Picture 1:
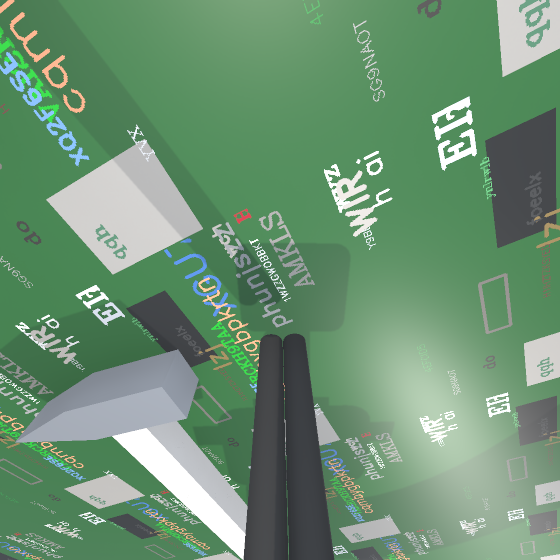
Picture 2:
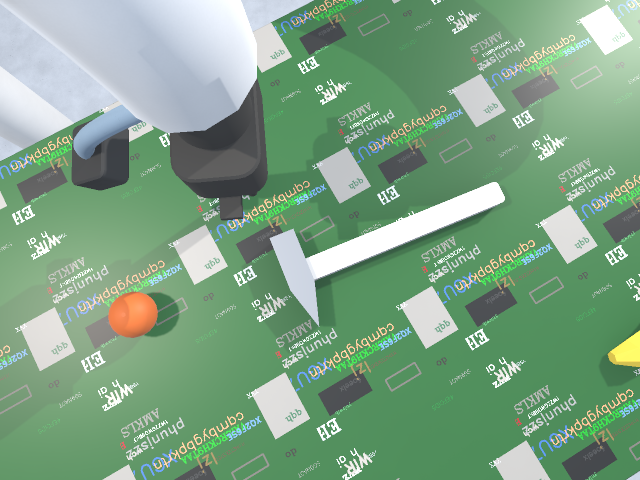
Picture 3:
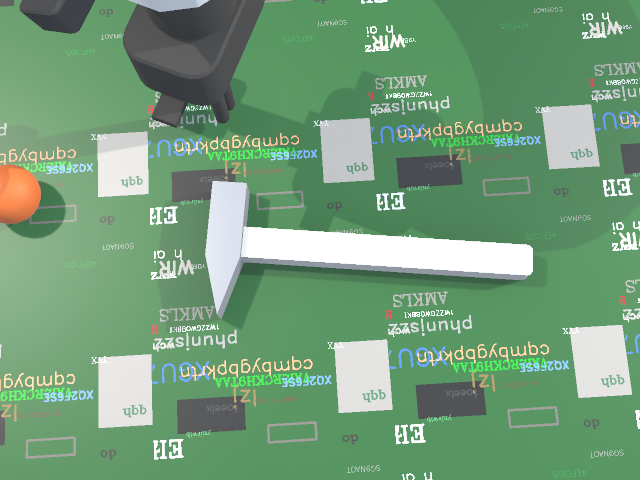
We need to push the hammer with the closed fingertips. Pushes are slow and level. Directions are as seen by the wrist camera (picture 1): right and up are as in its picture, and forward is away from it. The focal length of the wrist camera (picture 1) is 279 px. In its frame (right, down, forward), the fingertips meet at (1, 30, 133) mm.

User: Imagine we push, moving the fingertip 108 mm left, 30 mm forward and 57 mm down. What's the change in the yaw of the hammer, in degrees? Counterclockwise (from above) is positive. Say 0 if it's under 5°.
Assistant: 22

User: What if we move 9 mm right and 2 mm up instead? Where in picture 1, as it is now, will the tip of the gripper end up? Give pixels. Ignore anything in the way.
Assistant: (301, 336)

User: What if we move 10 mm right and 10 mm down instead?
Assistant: (302, 362)
